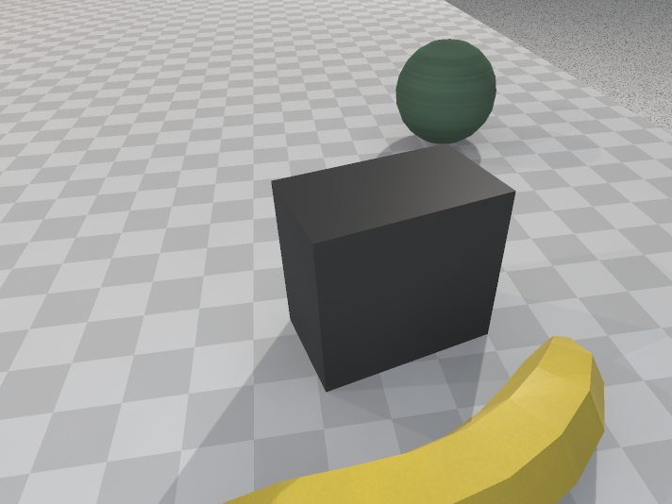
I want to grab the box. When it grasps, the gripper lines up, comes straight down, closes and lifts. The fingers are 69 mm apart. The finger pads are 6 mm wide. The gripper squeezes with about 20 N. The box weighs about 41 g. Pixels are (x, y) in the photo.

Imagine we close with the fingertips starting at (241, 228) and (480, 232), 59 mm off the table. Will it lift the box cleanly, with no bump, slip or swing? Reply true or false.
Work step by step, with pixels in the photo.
Way in: clear.
The fingers overlap it by 3 mm from their tips.
They meet a corner or a slope.
That's too steep for friction to hold.
Answer: false
